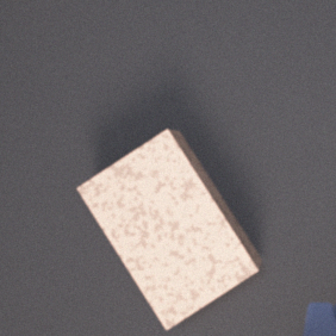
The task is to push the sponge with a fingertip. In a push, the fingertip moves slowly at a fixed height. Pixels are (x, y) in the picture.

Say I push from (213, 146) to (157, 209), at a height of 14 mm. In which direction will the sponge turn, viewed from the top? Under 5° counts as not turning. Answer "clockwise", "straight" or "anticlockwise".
anticlockwise
